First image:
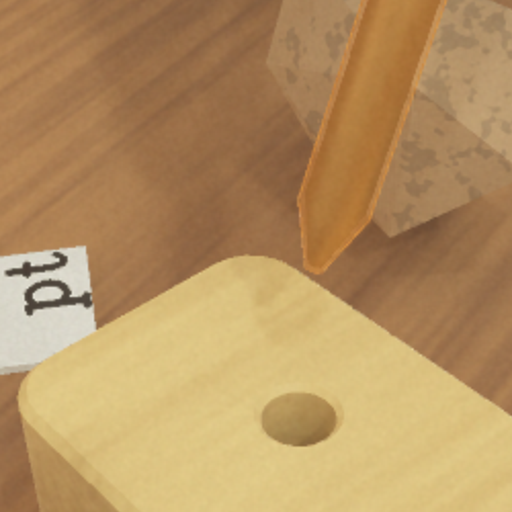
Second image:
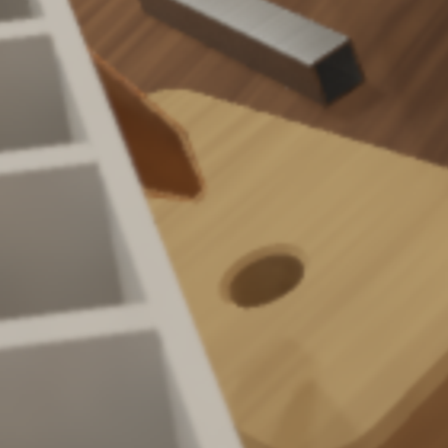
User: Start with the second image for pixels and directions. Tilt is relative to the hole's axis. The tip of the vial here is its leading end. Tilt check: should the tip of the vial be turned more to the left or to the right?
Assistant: left

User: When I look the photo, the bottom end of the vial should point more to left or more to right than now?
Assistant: left

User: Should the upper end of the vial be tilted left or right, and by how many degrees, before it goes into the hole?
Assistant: Right, 21 degrees

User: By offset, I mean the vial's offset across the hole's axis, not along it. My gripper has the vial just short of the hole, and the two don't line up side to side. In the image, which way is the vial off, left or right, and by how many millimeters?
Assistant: Left, 4 mm

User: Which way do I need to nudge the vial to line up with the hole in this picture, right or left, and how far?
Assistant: Right, 4 mm

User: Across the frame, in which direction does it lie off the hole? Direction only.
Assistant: left

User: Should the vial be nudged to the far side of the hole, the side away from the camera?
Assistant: Yes

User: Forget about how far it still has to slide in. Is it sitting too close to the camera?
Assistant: Yes

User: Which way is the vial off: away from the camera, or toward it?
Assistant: toward

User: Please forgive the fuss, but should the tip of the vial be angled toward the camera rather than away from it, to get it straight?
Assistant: Yes

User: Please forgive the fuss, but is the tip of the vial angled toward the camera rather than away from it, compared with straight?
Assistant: No
